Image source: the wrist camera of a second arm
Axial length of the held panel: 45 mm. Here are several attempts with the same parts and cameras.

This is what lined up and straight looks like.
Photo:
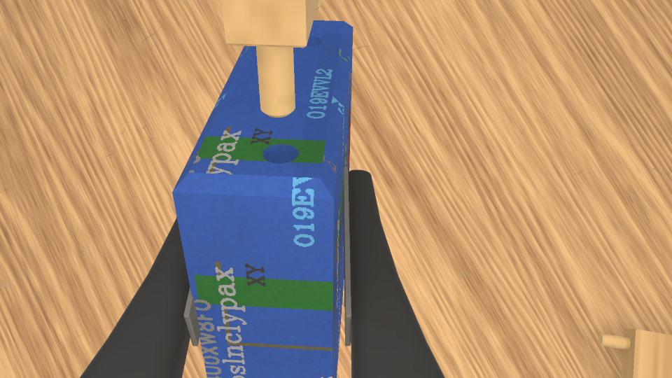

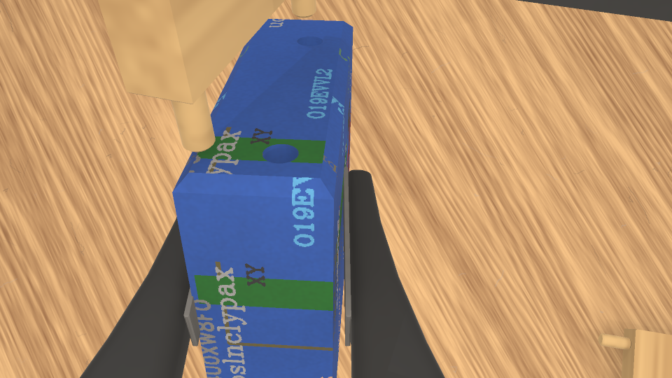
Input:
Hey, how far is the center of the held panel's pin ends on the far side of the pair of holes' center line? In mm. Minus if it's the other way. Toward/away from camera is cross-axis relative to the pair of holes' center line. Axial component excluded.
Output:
1.0
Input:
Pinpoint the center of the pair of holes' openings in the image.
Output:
(297, 87)

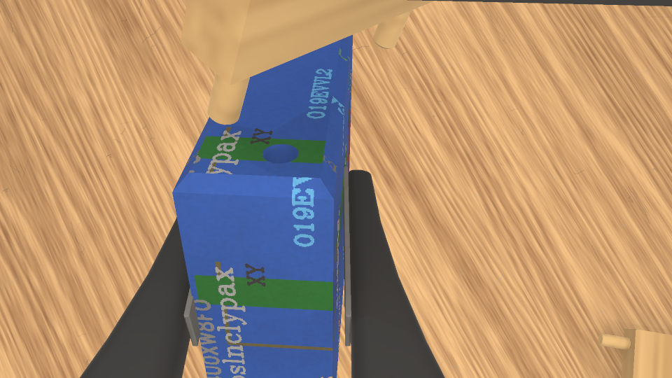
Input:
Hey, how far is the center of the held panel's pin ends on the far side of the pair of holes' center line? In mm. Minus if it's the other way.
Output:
1.5
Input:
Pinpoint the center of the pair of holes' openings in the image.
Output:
(297, 87)

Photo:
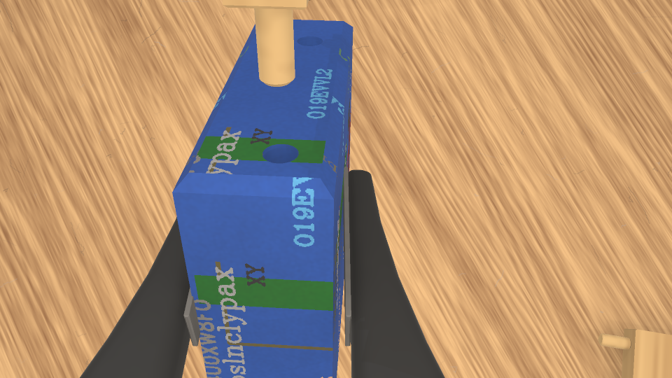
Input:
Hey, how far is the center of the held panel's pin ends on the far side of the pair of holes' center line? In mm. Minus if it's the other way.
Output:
0.1
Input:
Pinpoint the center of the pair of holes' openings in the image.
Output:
(297, 87)

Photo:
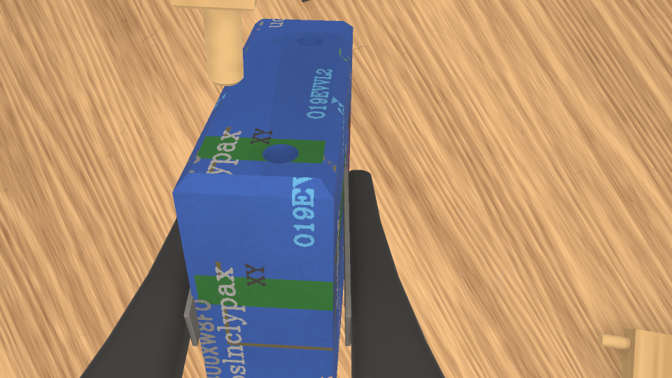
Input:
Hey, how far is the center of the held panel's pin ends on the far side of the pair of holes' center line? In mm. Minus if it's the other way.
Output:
2.0
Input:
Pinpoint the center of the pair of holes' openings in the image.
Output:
(297, 87)

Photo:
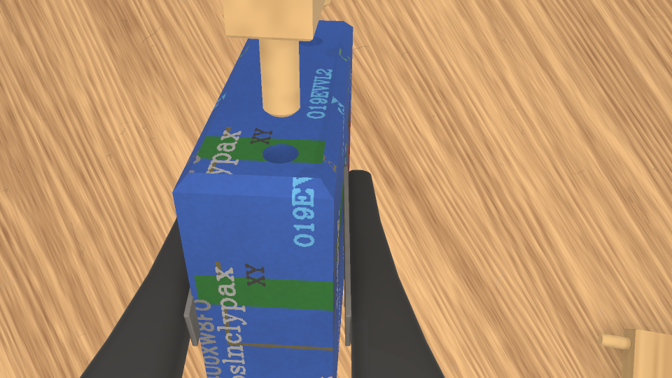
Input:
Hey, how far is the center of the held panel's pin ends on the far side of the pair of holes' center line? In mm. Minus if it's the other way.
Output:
-4.7
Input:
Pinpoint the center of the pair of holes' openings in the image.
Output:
(297, 87)

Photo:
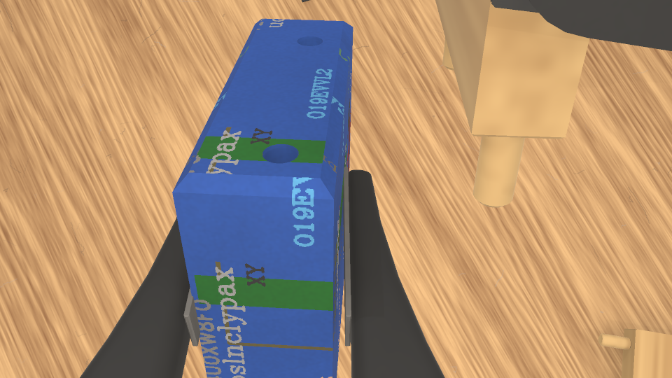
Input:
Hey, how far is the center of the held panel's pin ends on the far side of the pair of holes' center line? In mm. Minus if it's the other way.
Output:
-11.6
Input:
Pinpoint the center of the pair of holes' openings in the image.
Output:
(297, 87)

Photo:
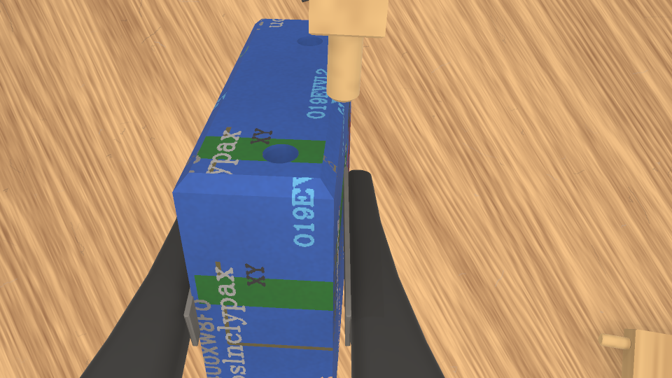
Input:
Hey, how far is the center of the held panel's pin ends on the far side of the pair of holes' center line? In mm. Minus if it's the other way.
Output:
5.1
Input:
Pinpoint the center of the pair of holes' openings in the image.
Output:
(297, 87)
